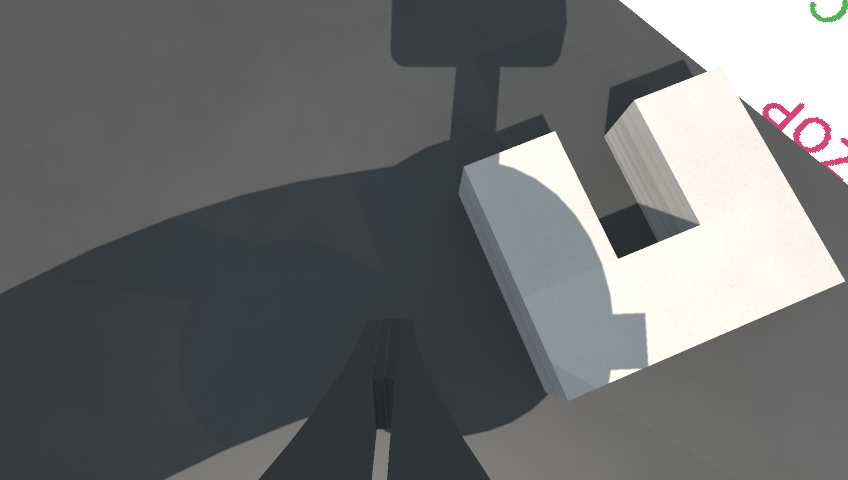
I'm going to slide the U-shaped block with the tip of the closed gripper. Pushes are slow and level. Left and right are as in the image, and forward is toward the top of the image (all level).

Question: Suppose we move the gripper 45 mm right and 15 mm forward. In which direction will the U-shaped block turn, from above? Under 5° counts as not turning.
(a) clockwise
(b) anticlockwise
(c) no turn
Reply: c

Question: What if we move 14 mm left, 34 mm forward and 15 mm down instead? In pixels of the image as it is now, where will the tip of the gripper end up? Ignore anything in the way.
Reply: [352, 231]

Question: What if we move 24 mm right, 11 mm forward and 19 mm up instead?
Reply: [484, 294]
